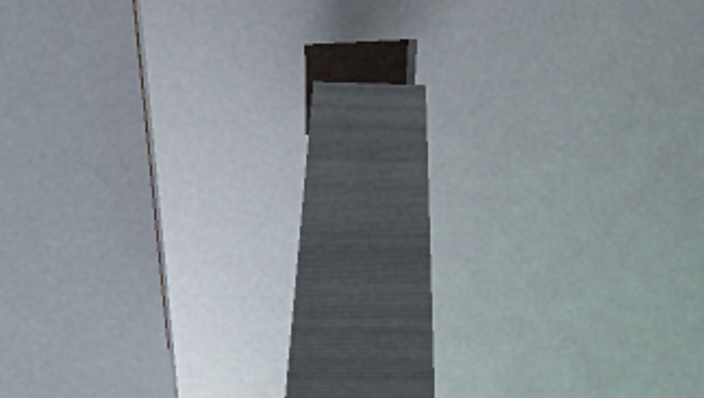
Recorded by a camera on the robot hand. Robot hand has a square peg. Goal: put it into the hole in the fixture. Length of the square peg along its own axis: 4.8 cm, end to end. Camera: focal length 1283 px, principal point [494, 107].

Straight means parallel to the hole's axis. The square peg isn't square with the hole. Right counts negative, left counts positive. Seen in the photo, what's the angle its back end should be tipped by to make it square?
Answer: -8.6°

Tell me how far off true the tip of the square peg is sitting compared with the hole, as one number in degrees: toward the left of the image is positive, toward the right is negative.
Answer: -8.6°

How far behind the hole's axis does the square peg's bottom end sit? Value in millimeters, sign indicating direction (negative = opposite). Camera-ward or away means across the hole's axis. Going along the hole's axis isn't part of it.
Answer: -0.1

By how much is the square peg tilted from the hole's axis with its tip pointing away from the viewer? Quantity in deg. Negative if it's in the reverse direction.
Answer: 1.4

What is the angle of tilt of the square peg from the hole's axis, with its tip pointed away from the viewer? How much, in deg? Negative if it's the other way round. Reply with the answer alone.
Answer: 1.4

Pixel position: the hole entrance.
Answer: [360, 87]

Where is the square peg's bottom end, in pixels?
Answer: [368, 127]

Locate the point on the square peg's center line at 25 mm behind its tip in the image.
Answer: [361, 359]

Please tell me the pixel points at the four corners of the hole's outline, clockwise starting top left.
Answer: [304, 44], [417, 38], [412, 127], [305, 134]

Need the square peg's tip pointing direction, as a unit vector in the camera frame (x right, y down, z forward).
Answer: [-0.06, -0.60, 0.80]

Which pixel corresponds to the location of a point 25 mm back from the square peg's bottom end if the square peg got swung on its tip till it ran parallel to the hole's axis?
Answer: [418, 355]

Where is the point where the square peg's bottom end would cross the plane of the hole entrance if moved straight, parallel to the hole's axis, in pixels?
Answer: [359, 87]
